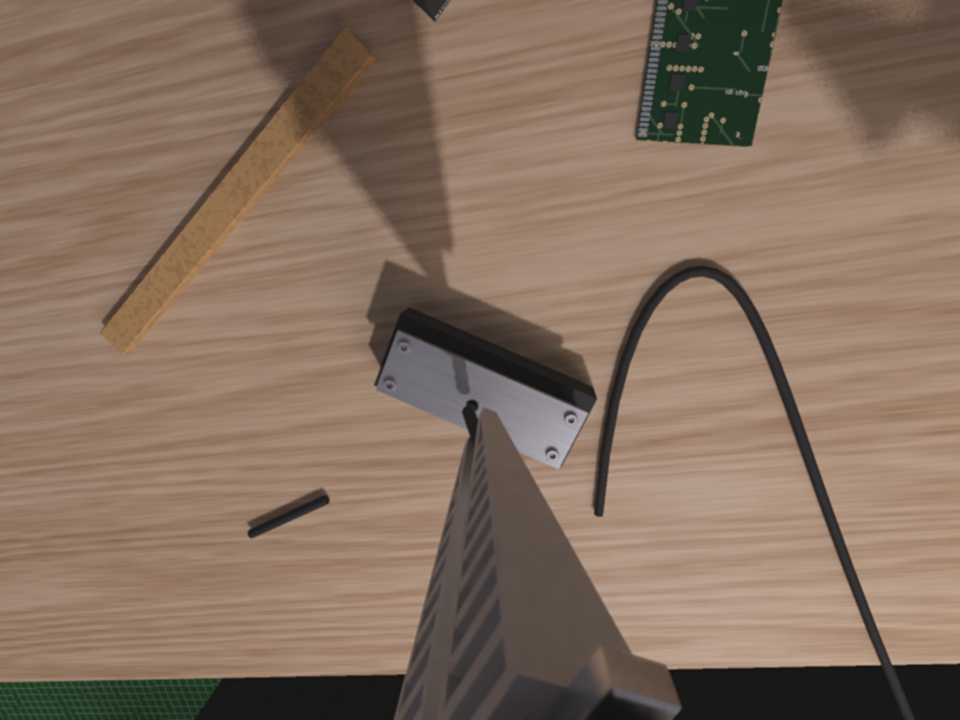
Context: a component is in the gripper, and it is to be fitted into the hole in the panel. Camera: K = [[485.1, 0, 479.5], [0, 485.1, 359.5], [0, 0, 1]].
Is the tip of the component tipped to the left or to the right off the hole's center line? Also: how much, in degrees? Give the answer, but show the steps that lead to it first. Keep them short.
Tip at [468, 411]
20 mm back along its center line: [475, 430]
If it were straight, that would be at [461, 430]
The difference has a component of 13.1 px to the right
At about 2.53 px/mm, that's 13.1 / 2.53 = 5.2 mm
Its tail end leans asin(5.2 / 20) = 15° that way, so its tip points to the left
Answer: left, 15°
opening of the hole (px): [472, 405]
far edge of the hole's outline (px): [470, 411]
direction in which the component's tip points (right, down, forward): [-0.16, -0.28, 0.95]
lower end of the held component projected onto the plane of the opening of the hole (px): [470, 404]
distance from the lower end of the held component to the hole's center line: 0.8 mm
